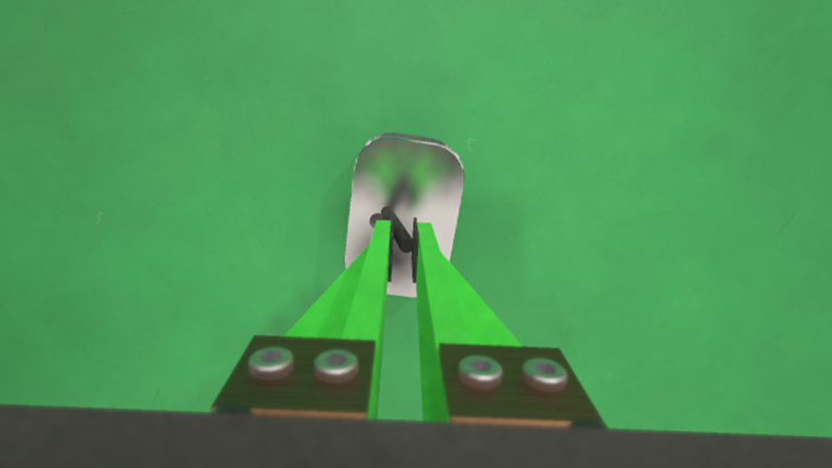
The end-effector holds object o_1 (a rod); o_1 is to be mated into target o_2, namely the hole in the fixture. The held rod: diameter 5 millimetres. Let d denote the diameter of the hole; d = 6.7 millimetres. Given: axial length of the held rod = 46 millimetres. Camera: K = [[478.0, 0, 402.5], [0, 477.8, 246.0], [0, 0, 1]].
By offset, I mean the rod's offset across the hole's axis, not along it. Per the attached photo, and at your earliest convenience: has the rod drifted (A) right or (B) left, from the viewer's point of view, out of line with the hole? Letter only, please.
A
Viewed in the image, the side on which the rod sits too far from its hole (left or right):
Right
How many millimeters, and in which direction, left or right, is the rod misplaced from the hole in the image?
4 mm, right
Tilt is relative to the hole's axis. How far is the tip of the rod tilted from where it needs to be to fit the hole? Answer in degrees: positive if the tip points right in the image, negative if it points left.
-10°
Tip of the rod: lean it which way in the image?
Right
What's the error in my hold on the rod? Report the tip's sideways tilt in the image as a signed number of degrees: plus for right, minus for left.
-10°
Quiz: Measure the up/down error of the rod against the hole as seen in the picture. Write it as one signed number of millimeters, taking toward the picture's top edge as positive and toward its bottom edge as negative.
+4 mm
